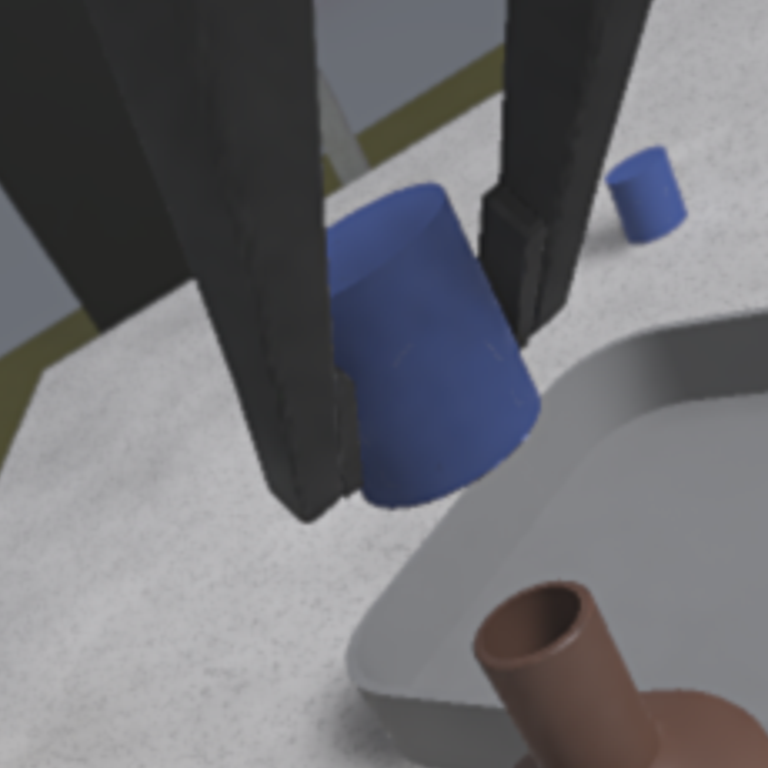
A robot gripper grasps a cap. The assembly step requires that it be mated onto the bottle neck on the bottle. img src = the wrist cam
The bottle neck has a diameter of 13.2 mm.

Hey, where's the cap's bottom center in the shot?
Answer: (449, 446)

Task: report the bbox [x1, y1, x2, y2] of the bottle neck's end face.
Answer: [471, 578, 592, 667]

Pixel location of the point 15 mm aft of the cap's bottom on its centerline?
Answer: (373, 303)

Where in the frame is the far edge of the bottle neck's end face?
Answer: (514, 592)

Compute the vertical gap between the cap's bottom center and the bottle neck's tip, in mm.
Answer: 19.8 mm

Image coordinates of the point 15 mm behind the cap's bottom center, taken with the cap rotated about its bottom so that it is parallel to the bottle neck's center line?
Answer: (374, 302)

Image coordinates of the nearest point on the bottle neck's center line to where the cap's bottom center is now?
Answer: (445, 462)

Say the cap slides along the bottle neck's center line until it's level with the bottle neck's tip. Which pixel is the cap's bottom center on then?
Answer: (533, 606)

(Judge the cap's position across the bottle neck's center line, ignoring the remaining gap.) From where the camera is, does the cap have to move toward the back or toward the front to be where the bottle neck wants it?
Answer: front

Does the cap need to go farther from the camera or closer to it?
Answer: Closer to the camera, by 2.4 mm.

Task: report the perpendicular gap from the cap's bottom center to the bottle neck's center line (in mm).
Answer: 2.6 mm
